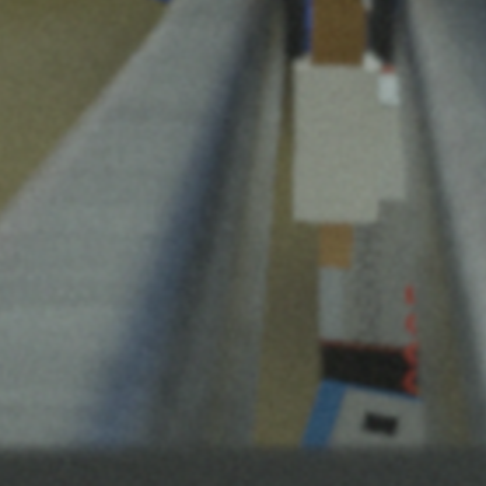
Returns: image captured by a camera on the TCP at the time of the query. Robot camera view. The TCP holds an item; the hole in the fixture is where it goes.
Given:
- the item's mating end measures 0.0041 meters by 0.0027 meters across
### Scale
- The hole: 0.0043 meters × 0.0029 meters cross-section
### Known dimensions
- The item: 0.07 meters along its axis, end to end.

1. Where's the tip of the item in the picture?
(335, 261)

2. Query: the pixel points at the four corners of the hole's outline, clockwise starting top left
(365, 410), (399, 417), (395, 437), (360, 430)

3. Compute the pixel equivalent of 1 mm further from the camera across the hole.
6.7

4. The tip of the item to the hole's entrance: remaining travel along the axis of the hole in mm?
18 mm

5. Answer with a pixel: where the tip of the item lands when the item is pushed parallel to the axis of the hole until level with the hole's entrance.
(334, 391)

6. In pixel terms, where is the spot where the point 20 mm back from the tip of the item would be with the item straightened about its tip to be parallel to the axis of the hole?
(336, 112)

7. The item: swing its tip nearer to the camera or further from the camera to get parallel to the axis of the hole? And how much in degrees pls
1° further

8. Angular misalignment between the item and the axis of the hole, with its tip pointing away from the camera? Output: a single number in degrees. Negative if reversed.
-1

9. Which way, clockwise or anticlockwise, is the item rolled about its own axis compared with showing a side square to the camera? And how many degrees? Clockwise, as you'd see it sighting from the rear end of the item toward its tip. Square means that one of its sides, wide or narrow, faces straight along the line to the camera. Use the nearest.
Unclear from this view: somewhere between 17° clockwise and 13° anticlockwise. A closer look or another angle would help.

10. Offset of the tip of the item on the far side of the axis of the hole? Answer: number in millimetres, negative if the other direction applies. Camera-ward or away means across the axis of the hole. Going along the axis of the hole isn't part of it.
+5

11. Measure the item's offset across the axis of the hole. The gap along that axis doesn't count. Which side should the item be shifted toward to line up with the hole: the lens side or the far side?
the lens side

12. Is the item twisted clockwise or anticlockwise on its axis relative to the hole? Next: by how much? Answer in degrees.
Can't tell exactly from this view: probably between 0° and 31° anticlockwise. I'd look again from closer, or from another side.
